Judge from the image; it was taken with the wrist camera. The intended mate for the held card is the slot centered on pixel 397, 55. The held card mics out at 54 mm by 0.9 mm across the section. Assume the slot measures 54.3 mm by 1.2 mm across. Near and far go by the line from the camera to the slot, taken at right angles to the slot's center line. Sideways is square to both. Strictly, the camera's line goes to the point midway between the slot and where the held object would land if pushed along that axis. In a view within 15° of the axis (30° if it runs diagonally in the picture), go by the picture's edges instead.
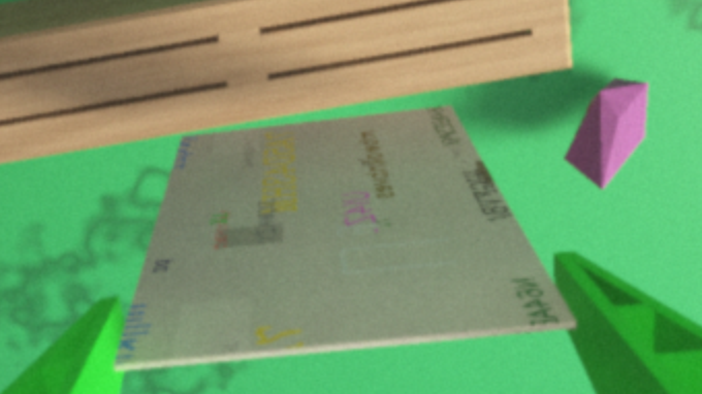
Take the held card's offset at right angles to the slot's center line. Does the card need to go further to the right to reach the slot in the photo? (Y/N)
Y
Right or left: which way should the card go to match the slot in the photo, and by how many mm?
Right, 20 mm
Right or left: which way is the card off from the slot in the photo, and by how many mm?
Left, 20 mm
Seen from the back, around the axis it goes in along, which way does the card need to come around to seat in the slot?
Counterclockwise
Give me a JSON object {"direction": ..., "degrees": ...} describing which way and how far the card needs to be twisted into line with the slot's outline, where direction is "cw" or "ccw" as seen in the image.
{"direction": "ccw", "degrees": 3}
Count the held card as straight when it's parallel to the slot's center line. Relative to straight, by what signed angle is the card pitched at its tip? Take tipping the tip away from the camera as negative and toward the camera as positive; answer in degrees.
-2°
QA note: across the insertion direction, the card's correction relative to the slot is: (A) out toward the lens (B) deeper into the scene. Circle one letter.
A
